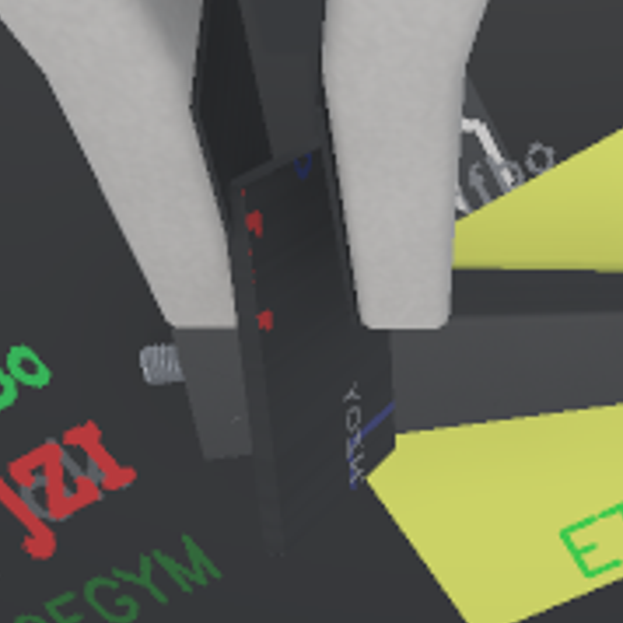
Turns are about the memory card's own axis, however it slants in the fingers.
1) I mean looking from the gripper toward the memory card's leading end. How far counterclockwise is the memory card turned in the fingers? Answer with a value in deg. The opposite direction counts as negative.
-21
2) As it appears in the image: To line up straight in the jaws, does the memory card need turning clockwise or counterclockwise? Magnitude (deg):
Counterclockwise, 21°
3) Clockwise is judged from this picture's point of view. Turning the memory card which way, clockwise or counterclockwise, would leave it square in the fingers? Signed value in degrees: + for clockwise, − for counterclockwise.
-21
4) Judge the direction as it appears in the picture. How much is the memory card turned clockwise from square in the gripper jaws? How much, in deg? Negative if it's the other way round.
21
